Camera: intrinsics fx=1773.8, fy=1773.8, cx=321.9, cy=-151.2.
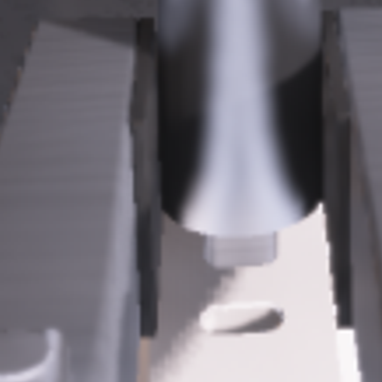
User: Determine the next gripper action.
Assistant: Tilt the held piece's back end 4.1 deg nearer to the camera, pivoting on its leading end. Shift the held piece 3.5 mm nearer to the camera. Then slide it straight in.

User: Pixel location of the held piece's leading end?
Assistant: (242, 257)

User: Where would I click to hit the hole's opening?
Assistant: (242, 318)

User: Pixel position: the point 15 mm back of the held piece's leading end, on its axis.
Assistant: (240, 133)

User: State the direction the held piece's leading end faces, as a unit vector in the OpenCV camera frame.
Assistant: [-0.02, 0.84, 0.54]

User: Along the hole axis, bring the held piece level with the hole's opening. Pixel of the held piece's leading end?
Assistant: (243, 288)

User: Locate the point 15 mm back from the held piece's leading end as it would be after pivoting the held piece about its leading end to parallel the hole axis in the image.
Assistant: (238, 142)

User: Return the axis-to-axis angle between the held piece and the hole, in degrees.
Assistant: 4.2 deg
